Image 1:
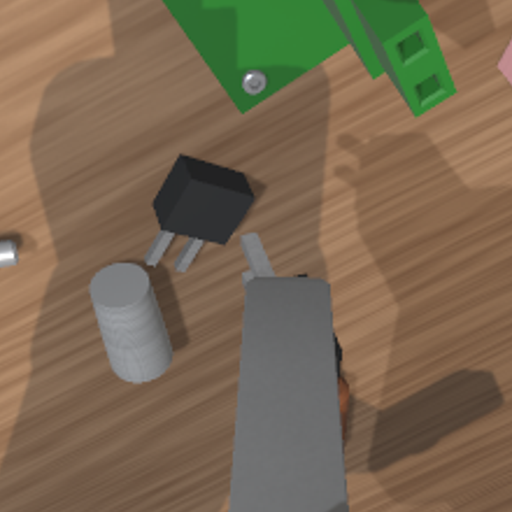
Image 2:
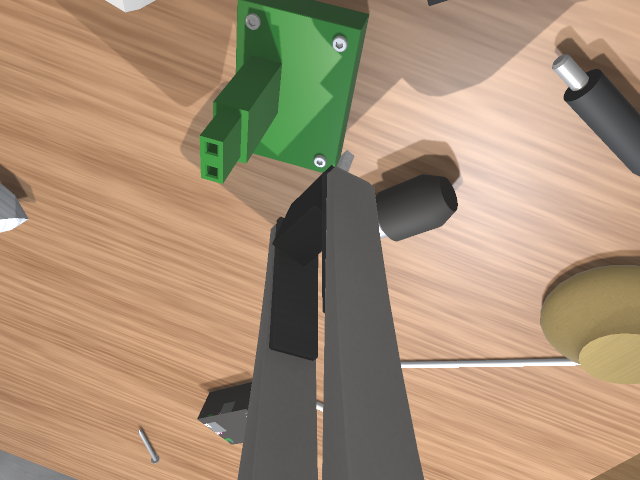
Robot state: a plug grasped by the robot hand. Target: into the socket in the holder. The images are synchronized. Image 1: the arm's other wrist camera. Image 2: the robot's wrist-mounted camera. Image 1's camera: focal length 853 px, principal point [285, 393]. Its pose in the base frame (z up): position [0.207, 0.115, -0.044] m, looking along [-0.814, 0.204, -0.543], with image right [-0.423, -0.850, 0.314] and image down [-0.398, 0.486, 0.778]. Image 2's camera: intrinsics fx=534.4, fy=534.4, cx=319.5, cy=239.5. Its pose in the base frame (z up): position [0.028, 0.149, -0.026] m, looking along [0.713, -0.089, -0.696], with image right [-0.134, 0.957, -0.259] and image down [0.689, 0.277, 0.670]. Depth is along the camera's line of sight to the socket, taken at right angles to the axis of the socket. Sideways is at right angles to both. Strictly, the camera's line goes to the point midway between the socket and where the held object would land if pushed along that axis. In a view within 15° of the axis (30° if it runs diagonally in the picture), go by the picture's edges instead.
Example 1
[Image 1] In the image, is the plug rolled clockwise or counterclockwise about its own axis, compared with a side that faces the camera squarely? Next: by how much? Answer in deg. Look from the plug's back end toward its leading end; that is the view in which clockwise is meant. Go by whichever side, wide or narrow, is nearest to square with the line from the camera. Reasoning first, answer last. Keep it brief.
Across its leading end, its midline runs from [241, 259] to [256, 256]
Square to the camera, that would run from [241, 261] to [256, 255]
So it's rolled about 15° clockwise
=> Clockwise, 15°

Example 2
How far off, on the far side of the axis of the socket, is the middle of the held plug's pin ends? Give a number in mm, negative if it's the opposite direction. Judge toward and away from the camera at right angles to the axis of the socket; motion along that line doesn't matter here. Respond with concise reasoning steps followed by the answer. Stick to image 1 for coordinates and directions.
Image 1: leading end at [249, 258], socket at [421, 69]
Image 2: leading end at [338, 164], socket at [211, 160]
Let g be the gap along the axis, d the offset away from image 1's camera, and s the offset to the right in image 1
s ≈ -34.5 mm
In image 1 it looks 5.9 mm out along the axis: 0.68 g + 0.71 d + 0.15 s = 5.9
In image 2 it looks -17.6 mm out along the axis: 0.69 g - 0.66 d + 0.3 s = -17.6
Solving: g = 2.3 mm, d = 13.4 mm
=> +13.4

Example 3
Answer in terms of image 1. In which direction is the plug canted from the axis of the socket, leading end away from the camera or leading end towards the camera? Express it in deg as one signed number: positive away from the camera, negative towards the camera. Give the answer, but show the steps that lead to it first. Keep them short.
Leading end at [249, 258]
10 mm back along its center line: [268, 304]
If it were straight, that would be at [268, 304]
The difference has a component of 0.0 px away from the camera
At about 4.34 px/mm, that's 0.0 / 4.34 = 0.0 mm
Its back end leans asin(0.0 / 10) = 0° that way
=> 0

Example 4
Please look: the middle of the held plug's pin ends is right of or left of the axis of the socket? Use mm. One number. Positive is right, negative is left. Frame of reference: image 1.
-34.5

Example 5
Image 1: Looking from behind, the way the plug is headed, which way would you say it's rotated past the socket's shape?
Clockwise.
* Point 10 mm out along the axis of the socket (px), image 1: [452, 113]
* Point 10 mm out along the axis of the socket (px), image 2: [196, 182]
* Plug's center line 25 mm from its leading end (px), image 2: [311, 230]
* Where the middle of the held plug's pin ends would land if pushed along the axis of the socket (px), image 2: [340, 160]
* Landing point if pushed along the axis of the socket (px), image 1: [245, 249]
